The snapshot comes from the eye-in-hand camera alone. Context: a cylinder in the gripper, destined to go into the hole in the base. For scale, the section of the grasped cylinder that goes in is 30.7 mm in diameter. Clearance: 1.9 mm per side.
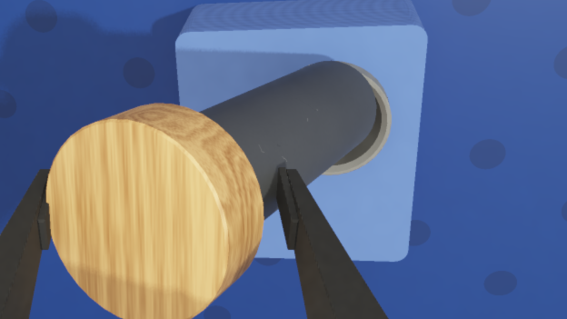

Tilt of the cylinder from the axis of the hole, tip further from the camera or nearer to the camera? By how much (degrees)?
further, 13 degrees
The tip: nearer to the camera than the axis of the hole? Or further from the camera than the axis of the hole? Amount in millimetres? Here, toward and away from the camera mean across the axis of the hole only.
nearer, 9.2 mm
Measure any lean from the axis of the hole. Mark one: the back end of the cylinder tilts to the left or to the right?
left
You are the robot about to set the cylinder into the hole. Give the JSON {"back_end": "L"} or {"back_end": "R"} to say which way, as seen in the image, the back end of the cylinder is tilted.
{"back_end": "L"}
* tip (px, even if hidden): (331,106)
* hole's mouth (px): (329,123)
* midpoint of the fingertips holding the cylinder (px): (168,180)
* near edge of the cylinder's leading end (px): (332,66)
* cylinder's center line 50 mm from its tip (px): (271,142)
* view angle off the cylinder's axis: 22 degrees
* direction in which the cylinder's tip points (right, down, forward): [0.51, -0.28, 0.81]
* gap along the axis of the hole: 6.5 mm
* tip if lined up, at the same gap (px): (330,131)
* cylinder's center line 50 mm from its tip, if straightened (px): (335,178)
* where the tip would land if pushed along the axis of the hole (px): (331,98)
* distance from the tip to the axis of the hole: 9.2 mm
